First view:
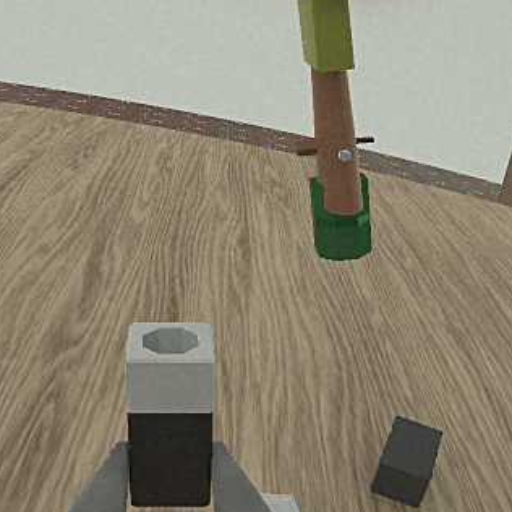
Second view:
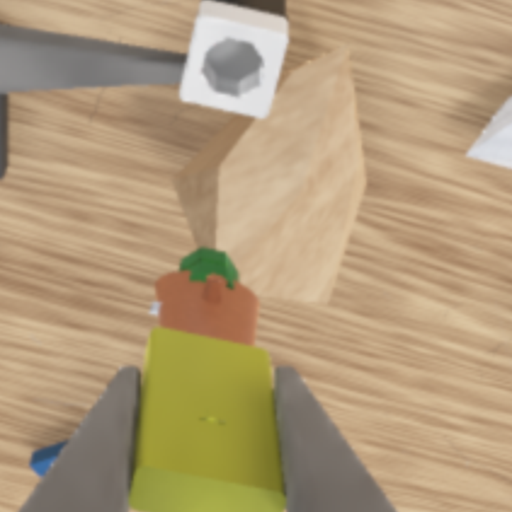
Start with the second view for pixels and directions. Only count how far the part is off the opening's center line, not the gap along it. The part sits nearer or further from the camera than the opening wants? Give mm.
Further, 22.9 mm.
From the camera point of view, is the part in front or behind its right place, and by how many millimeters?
Behind, 22.9 mm
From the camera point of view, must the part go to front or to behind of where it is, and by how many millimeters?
To front, 22.9 mm
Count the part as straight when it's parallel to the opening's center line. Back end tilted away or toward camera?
toward
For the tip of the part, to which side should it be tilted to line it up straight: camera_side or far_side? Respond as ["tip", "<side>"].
["tip", "camera_side"]
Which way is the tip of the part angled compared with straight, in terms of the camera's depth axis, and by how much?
Away from the camera, 8°
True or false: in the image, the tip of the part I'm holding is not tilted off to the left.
False
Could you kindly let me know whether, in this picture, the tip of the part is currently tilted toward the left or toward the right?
The tip is tilted toward the left.
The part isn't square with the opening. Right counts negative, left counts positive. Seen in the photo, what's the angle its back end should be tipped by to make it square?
2°
